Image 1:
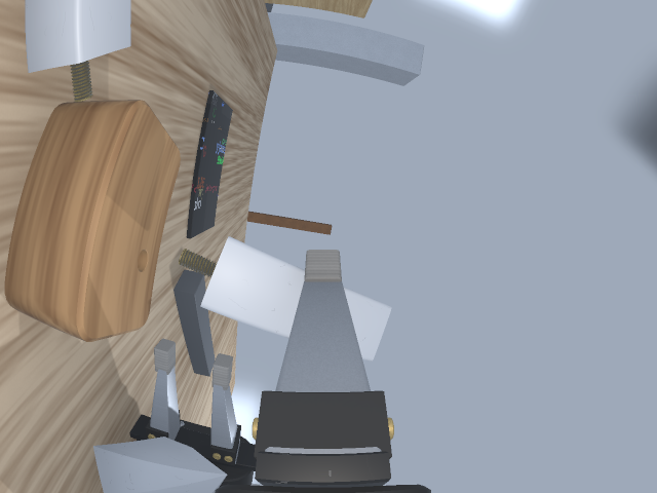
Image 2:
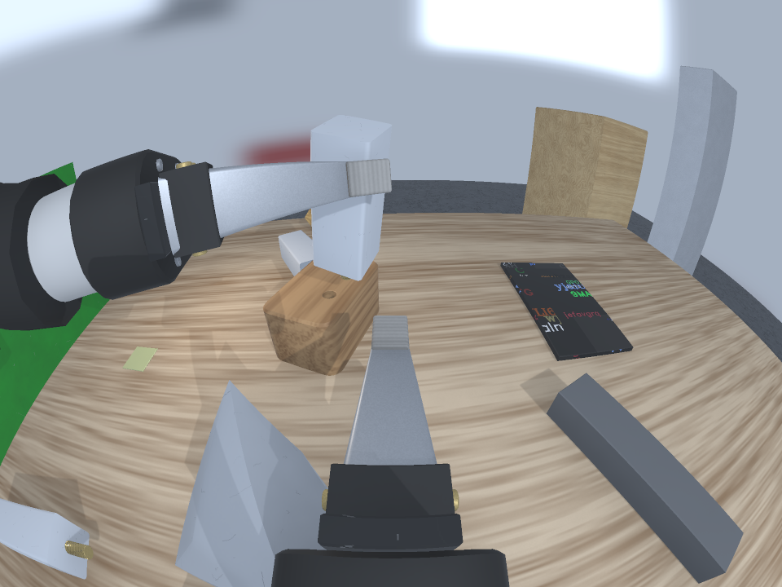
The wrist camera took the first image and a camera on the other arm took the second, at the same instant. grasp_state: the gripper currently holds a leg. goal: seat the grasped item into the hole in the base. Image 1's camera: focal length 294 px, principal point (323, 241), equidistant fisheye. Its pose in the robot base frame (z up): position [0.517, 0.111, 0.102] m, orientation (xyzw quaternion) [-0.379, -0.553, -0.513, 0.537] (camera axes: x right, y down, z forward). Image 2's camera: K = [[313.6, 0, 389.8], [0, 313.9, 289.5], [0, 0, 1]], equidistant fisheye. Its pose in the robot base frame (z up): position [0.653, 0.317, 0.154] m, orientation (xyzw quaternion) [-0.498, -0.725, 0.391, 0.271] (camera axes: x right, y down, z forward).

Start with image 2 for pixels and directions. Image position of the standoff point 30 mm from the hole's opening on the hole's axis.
(324, 252)

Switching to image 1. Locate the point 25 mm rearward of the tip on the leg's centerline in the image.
(234, 279)

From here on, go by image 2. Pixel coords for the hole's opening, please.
(329, 294)

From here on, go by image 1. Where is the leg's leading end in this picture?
(181, 256)

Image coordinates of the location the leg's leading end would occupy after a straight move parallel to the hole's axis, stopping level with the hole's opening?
(156, 251)

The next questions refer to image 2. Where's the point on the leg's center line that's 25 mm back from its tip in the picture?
(347, 245)

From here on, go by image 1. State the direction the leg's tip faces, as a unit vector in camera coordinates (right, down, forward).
[-0.88, -0.39, -0.25]

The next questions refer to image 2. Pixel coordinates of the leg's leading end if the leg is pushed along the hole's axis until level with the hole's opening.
(348, 293)

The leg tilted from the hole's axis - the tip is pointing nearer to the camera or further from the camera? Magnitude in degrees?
17° further

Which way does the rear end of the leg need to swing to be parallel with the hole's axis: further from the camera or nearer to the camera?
Further

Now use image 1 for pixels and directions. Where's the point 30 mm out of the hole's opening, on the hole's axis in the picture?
(210, 274)

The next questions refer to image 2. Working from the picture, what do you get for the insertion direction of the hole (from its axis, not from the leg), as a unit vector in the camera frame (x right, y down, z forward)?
[0.00, 0.84, 0.55]

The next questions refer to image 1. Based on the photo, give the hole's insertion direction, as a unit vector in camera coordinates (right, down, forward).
[-0.98, -0.16, -0.10]

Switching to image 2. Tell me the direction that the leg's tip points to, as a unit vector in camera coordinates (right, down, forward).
[-0.12, 0.65, 0.75]

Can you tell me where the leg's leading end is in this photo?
(346, 275)

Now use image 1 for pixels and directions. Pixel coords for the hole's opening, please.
(143, 260)
